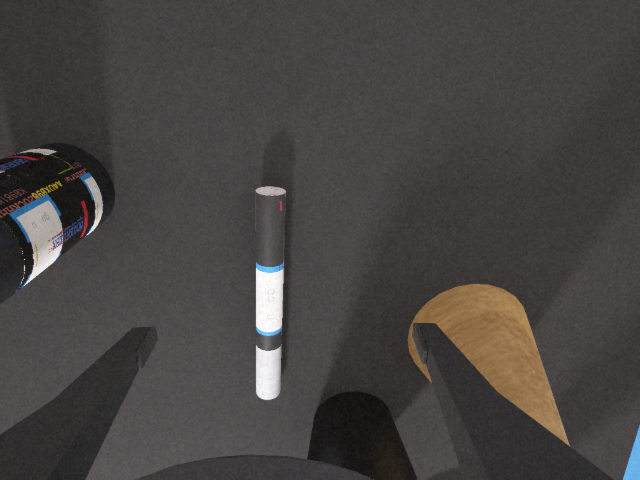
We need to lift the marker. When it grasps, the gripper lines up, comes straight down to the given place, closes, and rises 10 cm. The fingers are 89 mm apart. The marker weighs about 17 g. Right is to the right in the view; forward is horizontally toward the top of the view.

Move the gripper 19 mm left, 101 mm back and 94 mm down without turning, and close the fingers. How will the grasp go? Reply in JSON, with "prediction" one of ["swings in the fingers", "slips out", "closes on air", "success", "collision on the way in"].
{"prediction": "success"}

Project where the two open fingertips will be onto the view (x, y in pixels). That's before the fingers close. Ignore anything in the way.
[201, 369] and [336, 367]

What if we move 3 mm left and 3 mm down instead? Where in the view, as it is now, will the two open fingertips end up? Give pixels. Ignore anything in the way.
[151, 327] and [402, 324]

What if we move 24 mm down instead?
[177, 295] and [399, 292]

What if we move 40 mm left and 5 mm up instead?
[32, 343] and [298, 339]

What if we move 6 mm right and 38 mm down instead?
[202, 278] and [407, 275]

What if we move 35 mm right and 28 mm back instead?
[263, 391] and [497, 387]

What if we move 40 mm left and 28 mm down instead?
[82, 291] and [300, 288]
